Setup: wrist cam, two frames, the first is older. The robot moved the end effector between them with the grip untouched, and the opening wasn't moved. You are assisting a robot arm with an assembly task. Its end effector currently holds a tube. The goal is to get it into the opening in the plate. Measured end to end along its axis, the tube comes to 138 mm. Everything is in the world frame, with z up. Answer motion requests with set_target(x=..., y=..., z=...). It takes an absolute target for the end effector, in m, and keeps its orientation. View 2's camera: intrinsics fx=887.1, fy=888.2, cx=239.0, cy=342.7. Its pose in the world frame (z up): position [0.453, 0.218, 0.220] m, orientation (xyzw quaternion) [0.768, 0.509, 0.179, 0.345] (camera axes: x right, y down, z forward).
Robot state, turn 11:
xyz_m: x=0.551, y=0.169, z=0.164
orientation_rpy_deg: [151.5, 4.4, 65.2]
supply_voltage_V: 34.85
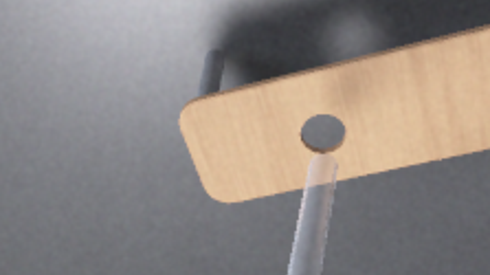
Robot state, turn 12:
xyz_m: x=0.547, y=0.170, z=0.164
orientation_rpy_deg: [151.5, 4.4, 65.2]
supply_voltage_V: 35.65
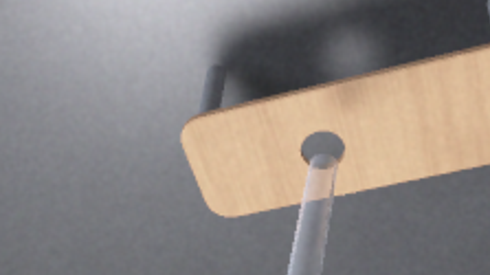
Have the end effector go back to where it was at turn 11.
set_target(x=0.551, y=0.169, z=0.164)

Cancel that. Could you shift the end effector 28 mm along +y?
set_target(x=0.547, y=0.198, z=0.164)
